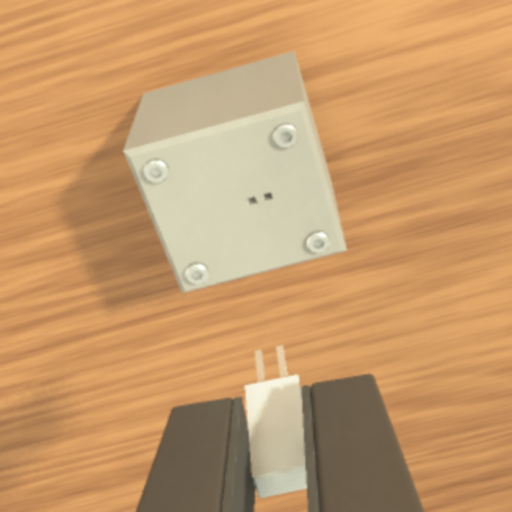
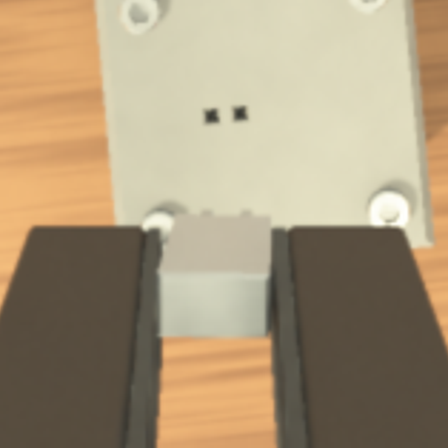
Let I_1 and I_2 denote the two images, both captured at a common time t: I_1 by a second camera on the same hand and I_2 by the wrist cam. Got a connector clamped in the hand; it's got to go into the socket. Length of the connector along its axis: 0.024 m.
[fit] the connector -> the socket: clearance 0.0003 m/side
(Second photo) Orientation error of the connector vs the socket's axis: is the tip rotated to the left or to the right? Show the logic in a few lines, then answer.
Tip at (227, 215)
20 mm back along its center line: (216, 288)
If it were straight, that would be at (229, 307)
The difference has a component of 12.9 px to the left
At about 13.54 px/mm, that's 12.9 / 13.54 = 1.0 mm
Its back end leans asin(1.0 / 20) = 3° that way, so its tip points to the right
So: right
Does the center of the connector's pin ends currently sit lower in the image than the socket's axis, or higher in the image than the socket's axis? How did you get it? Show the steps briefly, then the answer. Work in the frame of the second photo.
Tip at (227, 215), socket at (226, 114)
Gap along the axis ≈ 44.4 mm
Pushed straight in, it lands at (224, 93)
Its miss has a component of 21.2 px toward the top of the picture
Scale that way ≈ 8.19 px/mm
Offset = 21.2 / 8.19 = 2.6 mm
So: higher
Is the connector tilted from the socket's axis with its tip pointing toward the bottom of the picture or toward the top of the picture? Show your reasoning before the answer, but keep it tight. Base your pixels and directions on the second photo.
Tip at (227, 215)
20 mm back along its center line: (216, 288)
If it were straight, that would be at (229, 307)
The difference has a component of 18.2 px toward the top of the picture
At about 13.6 px/mm, that's 18.2 / 13.6 = 1.3 mm
Its back end leans asin(1.3 / 20) = 4° that way, so its tip points toward the bottom of the picture
So: down
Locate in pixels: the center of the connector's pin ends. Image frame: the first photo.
(269, 350)
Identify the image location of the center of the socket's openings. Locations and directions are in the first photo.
(259, 199)
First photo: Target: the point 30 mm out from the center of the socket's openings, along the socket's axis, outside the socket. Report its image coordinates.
(262, 283)
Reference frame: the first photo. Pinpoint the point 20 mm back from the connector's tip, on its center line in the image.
(282, 457)
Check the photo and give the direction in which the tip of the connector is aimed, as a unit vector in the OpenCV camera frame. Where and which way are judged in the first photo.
[-0.10, -0.46, 0.88]
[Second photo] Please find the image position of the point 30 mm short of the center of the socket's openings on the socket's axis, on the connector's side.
(228, 193)
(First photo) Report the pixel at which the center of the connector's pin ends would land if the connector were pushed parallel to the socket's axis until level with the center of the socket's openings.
(263, 209)
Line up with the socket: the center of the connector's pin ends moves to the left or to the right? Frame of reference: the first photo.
left
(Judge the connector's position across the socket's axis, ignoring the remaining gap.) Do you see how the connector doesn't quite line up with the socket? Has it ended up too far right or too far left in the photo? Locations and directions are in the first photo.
It's ended up too far right.
